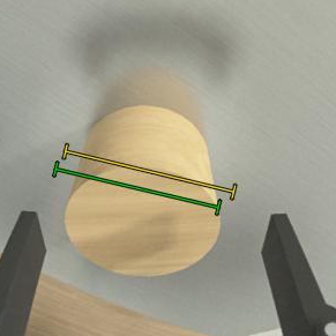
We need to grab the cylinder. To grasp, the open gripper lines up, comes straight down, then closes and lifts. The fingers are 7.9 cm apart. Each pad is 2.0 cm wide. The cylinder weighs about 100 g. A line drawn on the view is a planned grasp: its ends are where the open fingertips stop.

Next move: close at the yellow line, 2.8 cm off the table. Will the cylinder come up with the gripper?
Yes
